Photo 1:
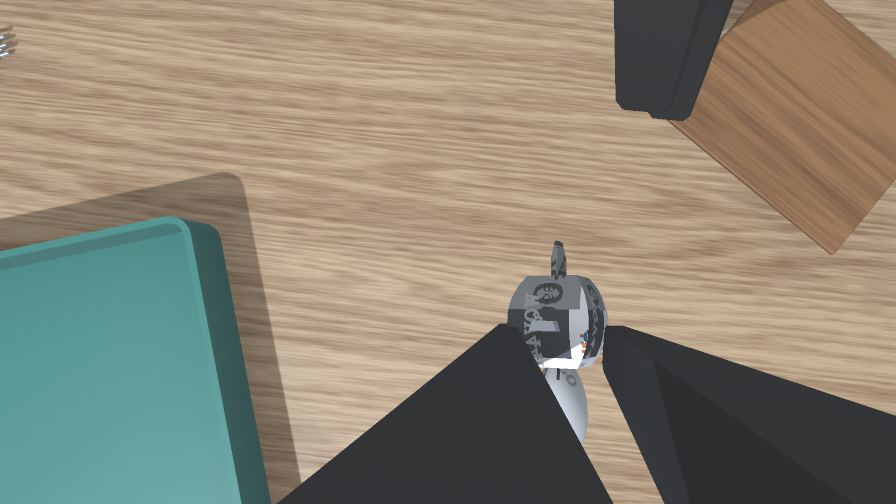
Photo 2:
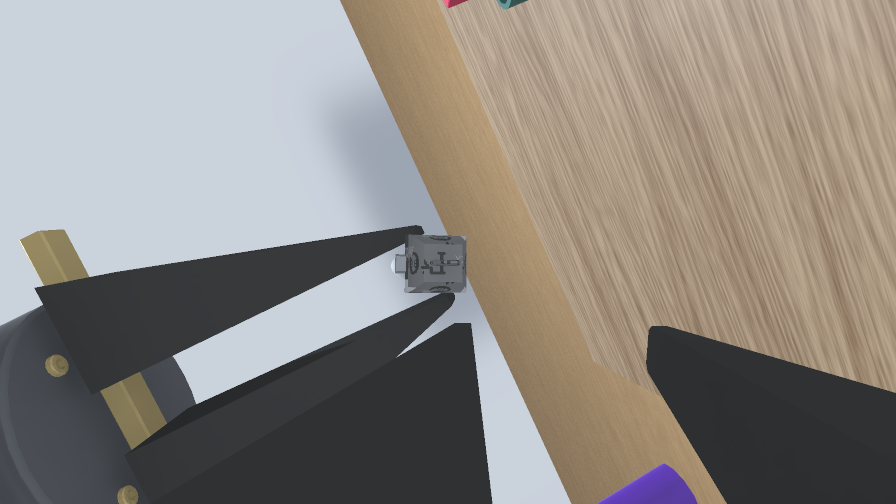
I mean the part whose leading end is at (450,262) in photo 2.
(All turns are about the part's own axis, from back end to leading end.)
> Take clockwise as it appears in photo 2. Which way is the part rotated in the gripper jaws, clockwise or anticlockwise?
Clockwise
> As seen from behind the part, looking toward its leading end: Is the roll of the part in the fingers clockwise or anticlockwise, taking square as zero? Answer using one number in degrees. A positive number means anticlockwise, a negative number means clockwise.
27
